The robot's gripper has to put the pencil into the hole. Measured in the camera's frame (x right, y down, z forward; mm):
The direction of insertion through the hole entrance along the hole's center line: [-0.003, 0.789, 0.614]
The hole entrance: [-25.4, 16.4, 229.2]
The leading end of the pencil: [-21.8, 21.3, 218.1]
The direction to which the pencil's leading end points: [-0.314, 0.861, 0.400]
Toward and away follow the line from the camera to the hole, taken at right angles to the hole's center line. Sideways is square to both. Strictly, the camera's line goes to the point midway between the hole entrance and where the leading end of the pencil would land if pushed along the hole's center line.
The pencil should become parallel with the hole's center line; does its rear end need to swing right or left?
left
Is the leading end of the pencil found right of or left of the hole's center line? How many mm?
1.9 mm right
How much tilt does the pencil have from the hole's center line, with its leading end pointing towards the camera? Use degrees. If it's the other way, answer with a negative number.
10
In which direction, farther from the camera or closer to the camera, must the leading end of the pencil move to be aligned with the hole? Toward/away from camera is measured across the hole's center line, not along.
farther
